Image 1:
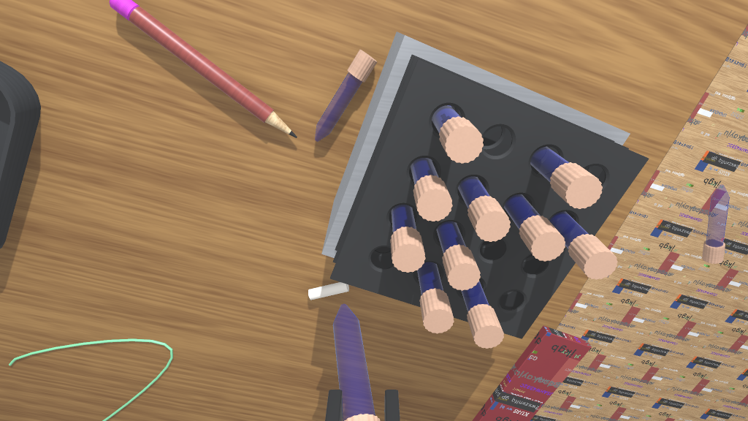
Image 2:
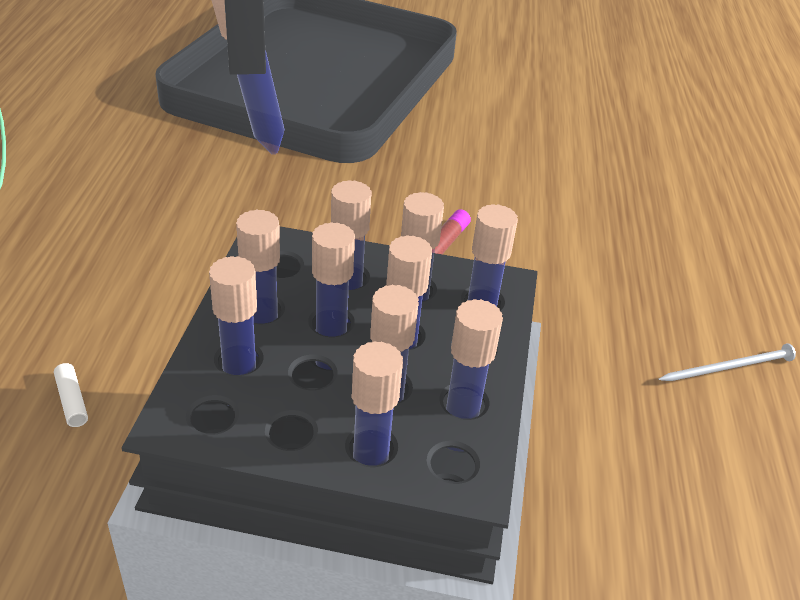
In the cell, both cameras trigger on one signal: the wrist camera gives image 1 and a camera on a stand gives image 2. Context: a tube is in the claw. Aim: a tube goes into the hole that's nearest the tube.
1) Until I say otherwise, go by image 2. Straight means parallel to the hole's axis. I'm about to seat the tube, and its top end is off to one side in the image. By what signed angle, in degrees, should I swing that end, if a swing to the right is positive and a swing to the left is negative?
9°

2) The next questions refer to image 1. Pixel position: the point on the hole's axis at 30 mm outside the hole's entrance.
(385,299)

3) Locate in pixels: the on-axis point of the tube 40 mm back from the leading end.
(357,403)

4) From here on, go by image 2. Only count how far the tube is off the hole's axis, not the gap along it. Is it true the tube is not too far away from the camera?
No

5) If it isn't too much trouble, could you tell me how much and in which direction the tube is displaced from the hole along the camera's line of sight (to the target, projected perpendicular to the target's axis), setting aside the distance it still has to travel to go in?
16 mm away from the camera

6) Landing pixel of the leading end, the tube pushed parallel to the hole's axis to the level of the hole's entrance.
(276,234)

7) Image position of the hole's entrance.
(282,264)

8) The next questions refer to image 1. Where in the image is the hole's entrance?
(383,259)

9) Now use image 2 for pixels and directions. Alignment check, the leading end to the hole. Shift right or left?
Right

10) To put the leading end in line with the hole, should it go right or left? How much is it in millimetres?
Right, 2 mm

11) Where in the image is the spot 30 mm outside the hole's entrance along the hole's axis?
(280,189)

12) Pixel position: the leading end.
(274,152)

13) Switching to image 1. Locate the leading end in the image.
(343,306)

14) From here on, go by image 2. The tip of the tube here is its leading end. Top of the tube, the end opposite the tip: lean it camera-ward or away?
Away

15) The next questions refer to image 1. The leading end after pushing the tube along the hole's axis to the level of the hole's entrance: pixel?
(348,260)

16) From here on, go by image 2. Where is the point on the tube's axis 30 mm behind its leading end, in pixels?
(254,76)

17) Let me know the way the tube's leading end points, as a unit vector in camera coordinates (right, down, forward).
[0.08, 0.60, 0.80]
